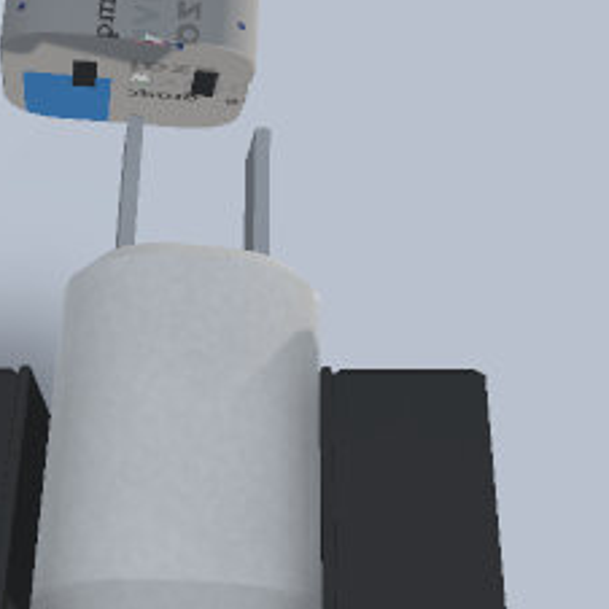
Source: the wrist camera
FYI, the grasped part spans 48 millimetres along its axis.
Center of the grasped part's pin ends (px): (196, 135)
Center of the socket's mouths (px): (144, 79)
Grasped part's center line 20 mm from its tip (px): (187, 319)
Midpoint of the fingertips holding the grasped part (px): (182, 401)
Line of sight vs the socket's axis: 68.5°
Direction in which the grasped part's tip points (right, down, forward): [0.01, -0.81, 0.58]
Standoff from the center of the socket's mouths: 7 mm
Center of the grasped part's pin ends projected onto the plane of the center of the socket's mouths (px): (200, 70)
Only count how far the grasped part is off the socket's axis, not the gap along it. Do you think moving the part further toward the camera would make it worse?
Yes
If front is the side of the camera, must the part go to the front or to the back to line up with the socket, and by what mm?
To the back, 4 mm.
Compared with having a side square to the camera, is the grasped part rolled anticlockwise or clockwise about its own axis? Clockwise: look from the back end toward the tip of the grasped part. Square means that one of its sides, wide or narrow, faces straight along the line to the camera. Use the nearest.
Clockwise
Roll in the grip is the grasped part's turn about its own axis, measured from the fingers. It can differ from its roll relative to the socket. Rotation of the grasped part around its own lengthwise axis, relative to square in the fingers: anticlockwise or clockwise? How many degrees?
10.7° clockwise
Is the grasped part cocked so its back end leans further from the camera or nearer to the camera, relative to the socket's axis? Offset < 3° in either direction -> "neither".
Nearer
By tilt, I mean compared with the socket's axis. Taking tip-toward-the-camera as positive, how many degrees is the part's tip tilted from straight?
-12.3 degrees
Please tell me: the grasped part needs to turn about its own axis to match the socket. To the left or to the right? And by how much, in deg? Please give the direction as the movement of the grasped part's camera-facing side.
1.6° left
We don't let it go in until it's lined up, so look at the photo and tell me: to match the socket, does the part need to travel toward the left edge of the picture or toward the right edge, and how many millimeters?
Toward the left edge, 6 mm
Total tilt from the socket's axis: 12.3°
